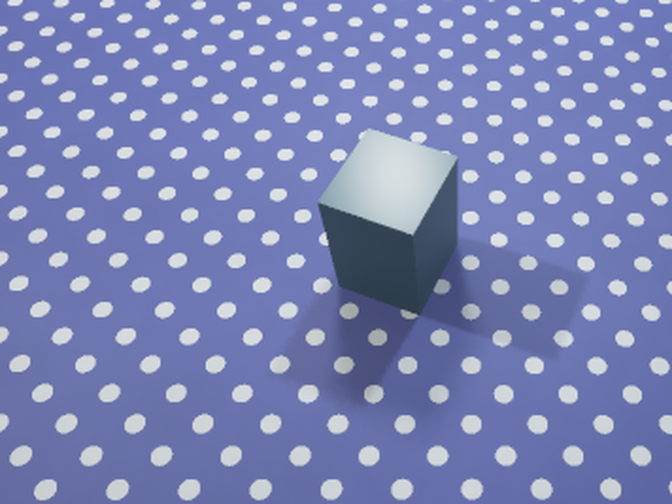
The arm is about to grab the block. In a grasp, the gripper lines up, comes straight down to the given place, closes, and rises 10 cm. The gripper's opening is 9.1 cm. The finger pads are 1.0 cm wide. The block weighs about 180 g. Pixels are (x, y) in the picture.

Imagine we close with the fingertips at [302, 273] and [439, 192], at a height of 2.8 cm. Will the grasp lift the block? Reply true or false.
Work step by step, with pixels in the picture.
Way in: clear.
The fingers overlap it by 4.4 cm from their tips.
Width at the pads: 6.3 cm
Once gripped, the pads press on it about 10° from head-on.
Weight: about 180 g
Center of mass: [395, 225], 1.2 cm horizontally from the middle of where it's gripped
The pads can hold that.
Answer: true
